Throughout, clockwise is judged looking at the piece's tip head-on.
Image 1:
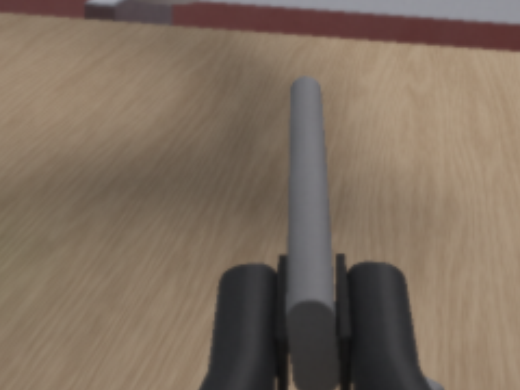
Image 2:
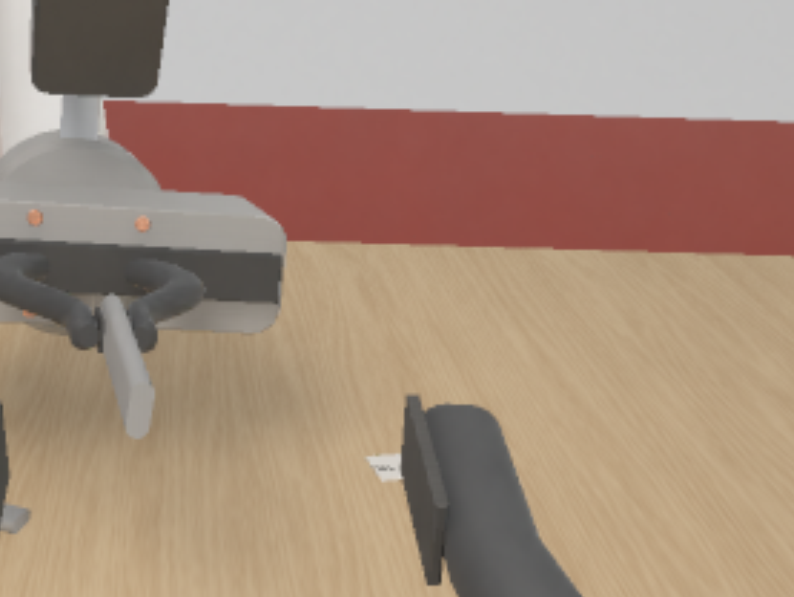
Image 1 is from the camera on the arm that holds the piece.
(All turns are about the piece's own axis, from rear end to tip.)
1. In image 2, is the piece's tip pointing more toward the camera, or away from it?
Toward
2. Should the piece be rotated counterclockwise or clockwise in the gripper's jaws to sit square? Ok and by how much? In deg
4 degrees counterclockwise
